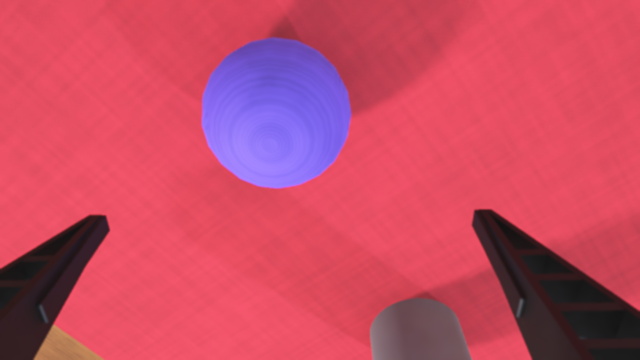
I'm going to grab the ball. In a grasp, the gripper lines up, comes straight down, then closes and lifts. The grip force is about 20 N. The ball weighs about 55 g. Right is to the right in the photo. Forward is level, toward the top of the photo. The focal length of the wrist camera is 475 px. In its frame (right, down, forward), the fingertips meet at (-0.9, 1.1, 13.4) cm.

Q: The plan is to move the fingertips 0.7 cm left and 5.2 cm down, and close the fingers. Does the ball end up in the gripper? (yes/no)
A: yes

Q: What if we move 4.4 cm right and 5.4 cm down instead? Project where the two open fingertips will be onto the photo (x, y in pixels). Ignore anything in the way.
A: (279, 143) and (548, 139)

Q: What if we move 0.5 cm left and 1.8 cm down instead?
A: (115, 190) and (441, 185)

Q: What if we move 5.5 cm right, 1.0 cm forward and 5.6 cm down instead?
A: (307, 117) and (581, 112)

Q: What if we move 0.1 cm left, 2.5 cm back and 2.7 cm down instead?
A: (150, 238) and (437, 234)

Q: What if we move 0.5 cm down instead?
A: (115, 212) and (467, 207)

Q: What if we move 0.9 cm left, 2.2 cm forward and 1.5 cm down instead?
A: (80, 128) and (438, 123)
